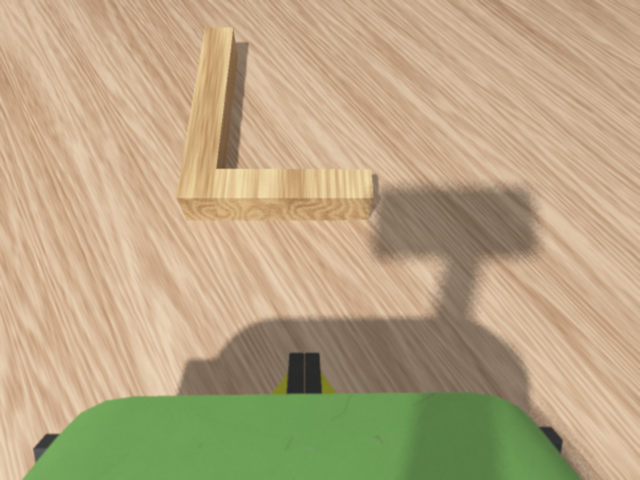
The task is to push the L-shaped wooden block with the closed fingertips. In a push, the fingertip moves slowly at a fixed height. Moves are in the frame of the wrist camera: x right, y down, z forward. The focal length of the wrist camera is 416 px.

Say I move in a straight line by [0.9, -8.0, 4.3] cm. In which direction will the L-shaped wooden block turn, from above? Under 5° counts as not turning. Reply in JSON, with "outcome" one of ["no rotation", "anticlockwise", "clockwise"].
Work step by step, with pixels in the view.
The push goes from [304, 361] to [325, 169].
In the view, it goes mostly up.
The center of mass is at [241, 143].
The push's line passes right of the center of mass.
Pushing up, right of the center of mass, turns it counterclockwise.
Answer: {"outcome": "anticlockwise"}
